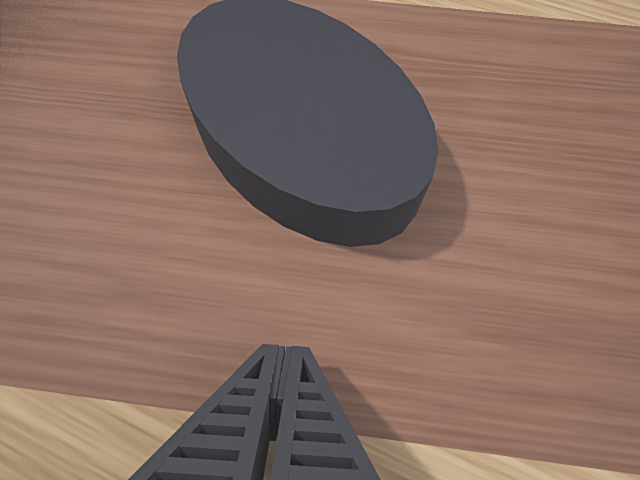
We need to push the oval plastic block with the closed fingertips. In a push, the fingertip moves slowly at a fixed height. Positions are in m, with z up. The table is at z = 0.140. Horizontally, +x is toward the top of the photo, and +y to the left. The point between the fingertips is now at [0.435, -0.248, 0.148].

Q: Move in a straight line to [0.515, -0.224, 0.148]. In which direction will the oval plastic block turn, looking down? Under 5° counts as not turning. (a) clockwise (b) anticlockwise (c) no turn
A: a

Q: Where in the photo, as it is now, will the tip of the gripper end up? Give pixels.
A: [231, 155]

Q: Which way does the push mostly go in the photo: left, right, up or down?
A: up

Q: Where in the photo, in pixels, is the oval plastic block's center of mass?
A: [301, 113]
